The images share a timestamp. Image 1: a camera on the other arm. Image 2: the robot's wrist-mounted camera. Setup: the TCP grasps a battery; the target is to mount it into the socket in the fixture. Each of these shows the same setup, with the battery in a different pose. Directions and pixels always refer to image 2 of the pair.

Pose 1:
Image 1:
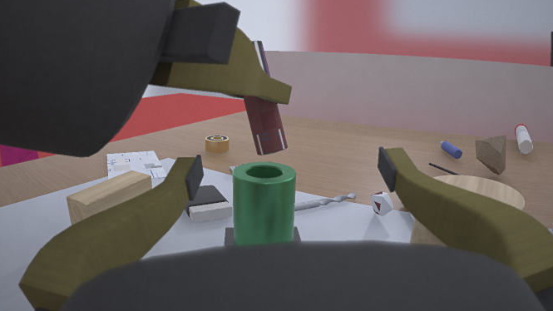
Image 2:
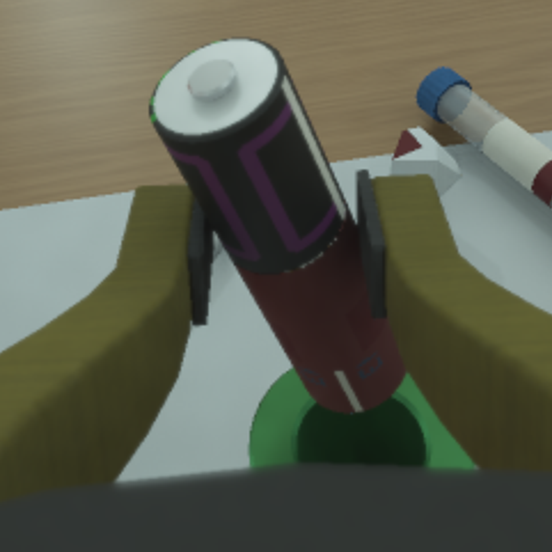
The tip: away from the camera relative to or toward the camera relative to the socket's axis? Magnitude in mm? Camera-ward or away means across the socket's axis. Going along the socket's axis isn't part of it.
5.9 mm away

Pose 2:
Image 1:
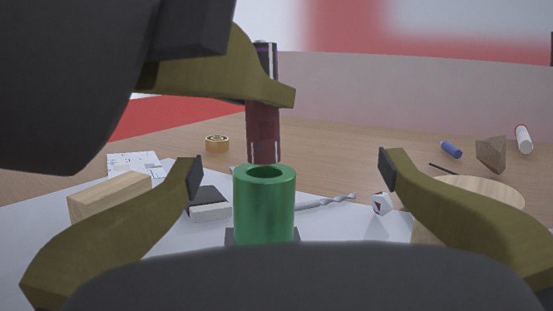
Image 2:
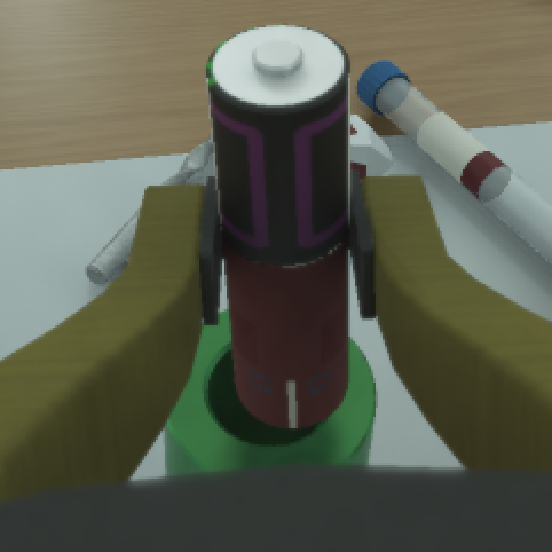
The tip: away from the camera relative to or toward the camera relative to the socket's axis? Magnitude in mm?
3.2 mm toward

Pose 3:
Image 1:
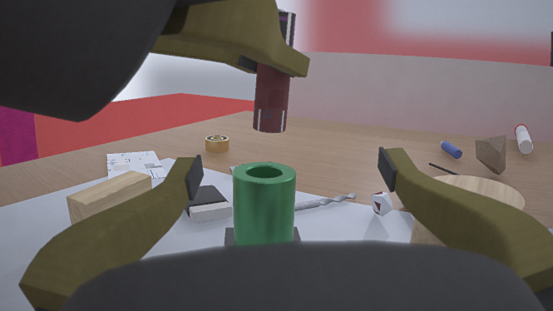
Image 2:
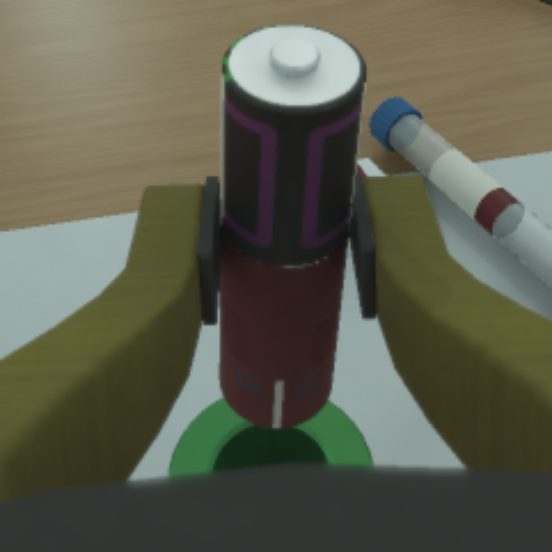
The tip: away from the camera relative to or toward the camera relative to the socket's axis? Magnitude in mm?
0.9 mm away

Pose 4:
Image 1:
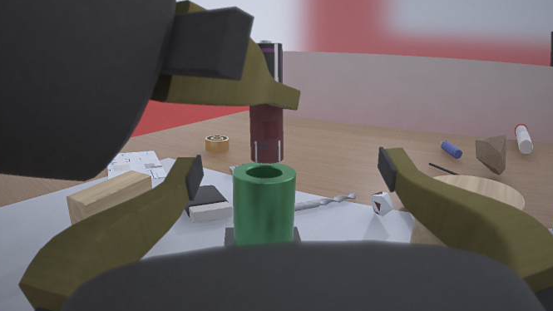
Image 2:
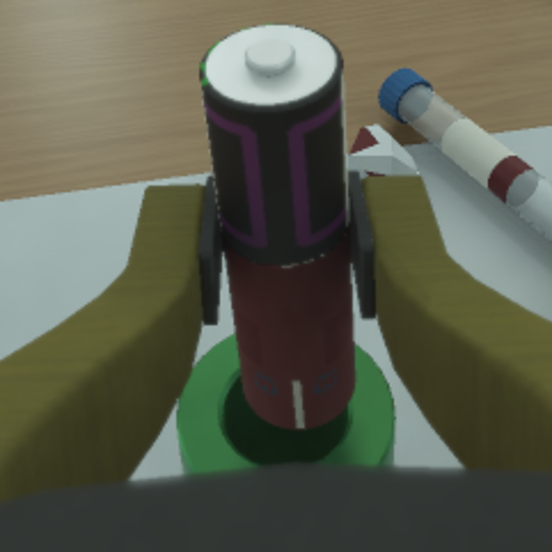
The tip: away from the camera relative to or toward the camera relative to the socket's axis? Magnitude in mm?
0.5 mm toward
